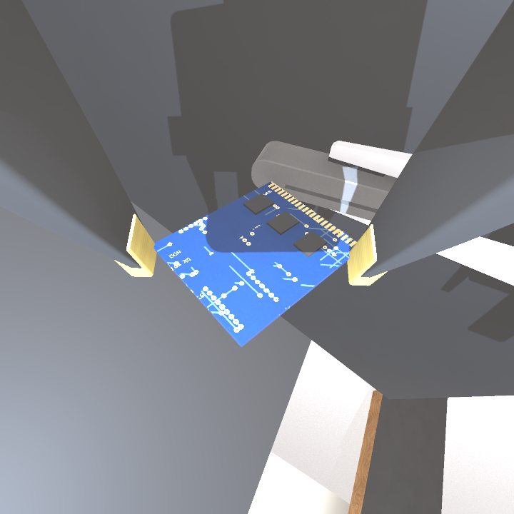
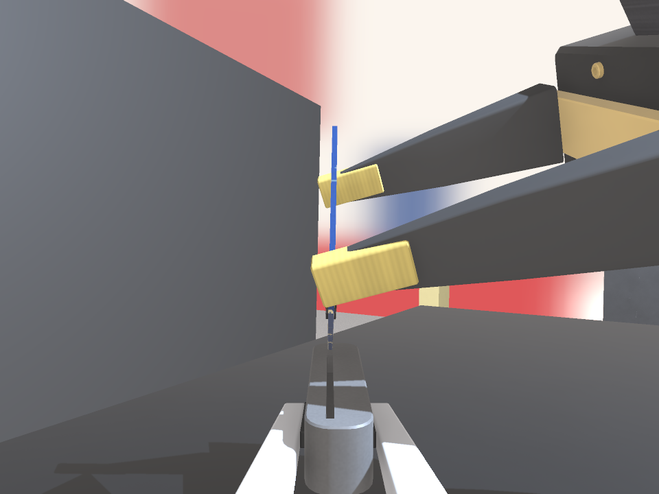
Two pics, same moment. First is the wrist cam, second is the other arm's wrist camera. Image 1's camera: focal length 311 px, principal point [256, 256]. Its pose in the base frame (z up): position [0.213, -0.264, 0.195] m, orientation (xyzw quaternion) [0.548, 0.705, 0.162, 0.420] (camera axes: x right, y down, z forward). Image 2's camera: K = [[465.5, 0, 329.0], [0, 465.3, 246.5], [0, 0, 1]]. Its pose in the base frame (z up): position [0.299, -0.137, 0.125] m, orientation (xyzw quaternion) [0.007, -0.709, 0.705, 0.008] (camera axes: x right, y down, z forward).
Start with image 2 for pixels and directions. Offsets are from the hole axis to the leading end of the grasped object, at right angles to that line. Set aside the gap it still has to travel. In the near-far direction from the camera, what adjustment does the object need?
Move it nearer the camera.
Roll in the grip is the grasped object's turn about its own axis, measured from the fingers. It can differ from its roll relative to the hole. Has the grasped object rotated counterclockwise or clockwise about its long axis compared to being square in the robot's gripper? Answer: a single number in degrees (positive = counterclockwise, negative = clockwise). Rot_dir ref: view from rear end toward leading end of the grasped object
-1
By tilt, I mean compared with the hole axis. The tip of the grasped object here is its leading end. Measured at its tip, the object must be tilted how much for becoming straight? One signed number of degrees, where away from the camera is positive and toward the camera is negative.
+27°
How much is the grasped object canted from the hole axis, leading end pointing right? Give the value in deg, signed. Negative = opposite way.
-1
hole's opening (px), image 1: [340, 201]
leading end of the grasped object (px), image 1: [313, 212]
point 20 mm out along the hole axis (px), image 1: [330, 233]
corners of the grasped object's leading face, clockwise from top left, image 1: [272, 181], [362, 245], [361, 247], [272, 184]
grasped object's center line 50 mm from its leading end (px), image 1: [214, 275]
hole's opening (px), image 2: [330, 381]
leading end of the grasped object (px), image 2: [330, 334]
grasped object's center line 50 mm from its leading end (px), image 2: [333, 191]
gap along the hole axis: 1.1 cm
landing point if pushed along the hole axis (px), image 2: [330, 370]
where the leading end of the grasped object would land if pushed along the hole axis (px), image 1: [320, 195]
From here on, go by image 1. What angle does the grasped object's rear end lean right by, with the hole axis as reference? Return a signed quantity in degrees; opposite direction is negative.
-27
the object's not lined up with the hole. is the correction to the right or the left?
to the right
